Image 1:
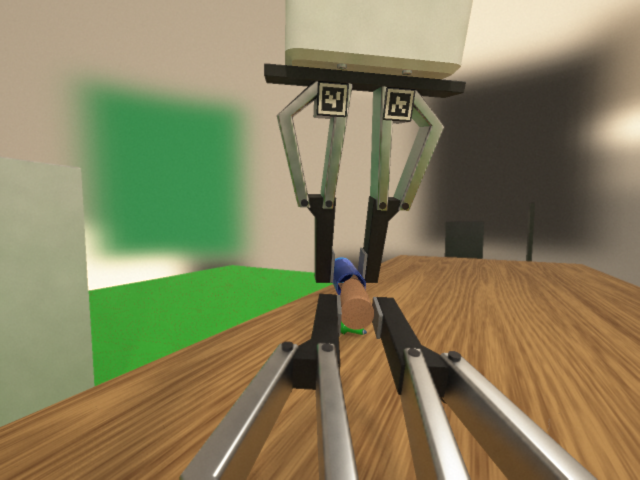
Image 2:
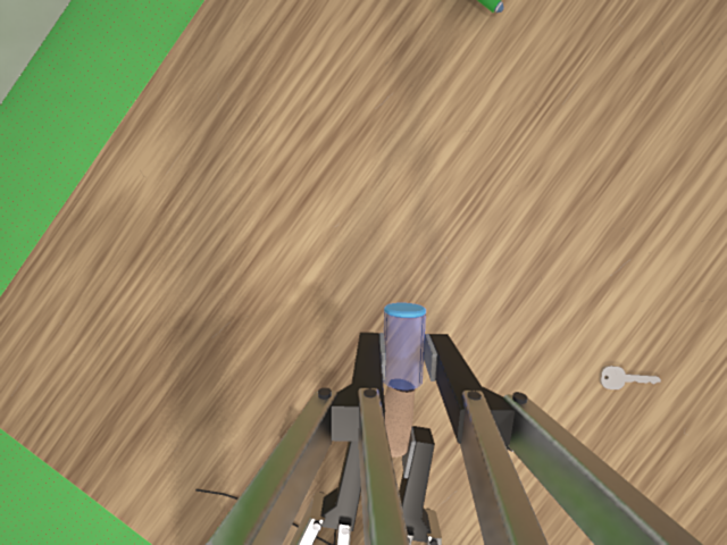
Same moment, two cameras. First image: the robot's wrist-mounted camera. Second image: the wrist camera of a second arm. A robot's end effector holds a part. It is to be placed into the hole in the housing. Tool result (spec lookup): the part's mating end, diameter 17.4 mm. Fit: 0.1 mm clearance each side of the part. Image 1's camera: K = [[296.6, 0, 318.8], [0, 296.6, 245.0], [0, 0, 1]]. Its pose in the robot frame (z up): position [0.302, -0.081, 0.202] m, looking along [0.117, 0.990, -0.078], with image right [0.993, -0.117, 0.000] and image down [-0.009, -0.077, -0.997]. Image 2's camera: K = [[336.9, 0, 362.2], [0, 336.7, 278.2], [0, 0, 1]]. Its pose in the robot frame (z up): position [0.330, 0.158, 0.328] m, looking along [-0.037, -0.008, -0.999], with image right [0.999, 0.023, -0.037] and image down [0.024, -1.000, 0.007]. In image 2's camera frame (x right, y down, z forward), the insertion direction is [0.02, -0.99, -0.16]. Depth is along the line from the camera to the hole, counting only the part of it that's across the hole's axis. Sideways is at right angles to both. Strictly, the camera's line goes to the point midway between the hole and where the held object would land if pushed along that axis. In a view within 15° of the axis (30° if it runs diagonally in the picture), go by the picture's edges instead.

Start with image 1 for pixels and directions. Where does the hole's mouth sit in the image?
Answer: x=351, y=287

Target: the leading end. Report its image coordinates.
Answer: x=352, y=288

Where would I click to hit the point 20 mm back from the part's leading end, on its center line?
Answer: x=354, y=302

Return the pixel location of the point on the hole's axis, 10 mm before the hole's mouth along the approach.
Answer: x=354, y=293

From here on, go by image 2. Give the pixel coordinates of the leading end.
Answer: x=402, y=385

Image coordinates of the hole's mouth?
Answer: x=402, y=380

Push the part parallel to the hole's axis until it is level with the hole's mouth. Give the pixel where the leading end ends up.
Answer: x=402, y=380

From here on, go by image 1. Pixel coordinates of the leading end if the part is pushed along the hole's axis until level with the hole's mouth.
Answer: x=351, y=287

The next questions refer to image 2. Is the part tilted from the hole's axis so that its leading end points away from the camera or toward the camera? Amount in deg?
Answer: 1 degree toward

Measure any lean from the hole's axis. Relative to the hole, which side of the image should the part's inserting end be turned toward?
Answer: Left

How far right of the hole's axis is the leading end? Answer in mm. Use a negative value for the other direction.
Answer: 0

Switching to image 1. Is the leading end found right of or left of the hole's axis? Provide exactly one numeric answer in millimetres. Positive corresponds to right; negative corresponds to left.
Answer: 0

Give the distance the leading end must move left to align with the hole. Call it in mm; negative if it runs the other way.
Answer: 0
